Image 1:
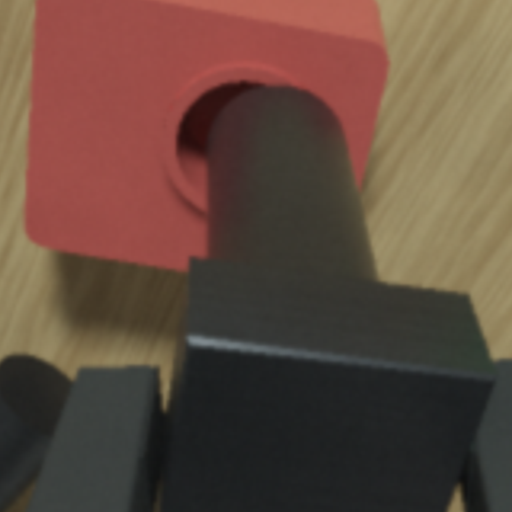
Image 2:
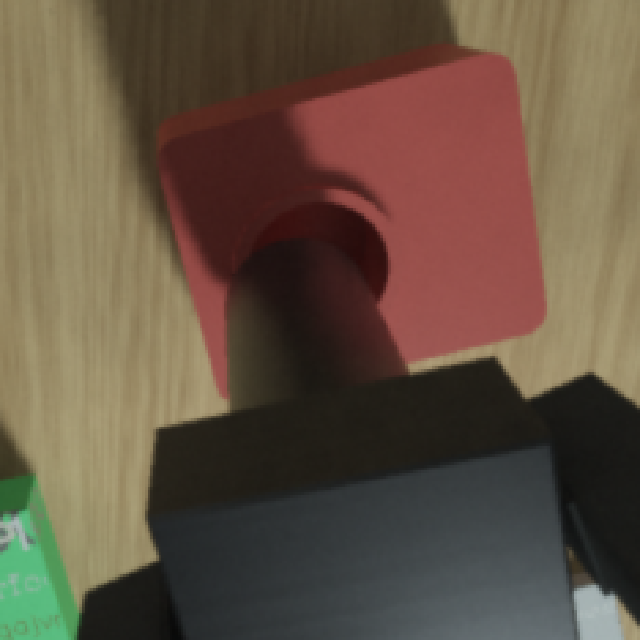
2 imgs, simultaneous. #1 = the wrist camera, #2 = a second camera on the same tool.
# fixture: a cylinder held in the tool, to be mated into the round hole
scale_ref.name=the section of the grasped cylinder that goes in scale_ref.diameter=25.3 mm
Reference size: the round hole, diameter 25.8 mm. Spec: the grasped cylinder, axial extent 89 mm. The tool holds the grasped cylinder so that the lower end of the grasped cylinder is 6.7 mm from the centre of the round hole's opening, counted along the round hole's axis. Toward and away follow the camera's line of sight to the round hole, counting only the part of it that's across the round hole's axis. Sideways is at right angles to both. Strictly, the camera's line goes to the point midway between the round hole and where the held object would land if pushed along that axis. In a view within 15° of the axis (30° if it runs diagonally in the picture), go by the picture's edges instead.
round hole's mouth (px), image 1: [245, 148]
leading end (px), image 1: [276, 152]
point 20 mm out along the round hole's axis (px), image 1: [241, 196]
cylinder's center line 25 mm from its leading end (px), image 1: [284, 218]
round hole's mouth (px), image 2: [317, 272]
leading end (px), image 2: [296, 307]
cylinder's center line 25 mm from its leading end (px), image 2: [310, 363]
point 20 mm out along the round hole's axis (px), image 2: [337, 307]
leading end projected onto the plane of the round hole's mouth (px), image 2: [291, 296]
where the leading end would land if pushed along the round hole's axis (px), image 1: [277, 137]
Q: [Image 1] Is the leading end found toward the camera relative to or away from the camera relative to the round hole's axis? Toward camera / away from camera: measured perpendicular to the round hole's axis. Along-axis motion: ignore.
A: toward
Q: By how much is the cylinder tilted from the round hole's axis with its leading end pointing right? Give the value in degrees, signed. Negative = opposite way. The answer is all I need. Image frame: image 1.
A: -3
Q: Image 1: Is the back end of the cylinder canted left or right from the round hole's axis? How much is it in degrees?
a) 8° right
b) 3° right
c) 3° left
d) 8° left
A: b
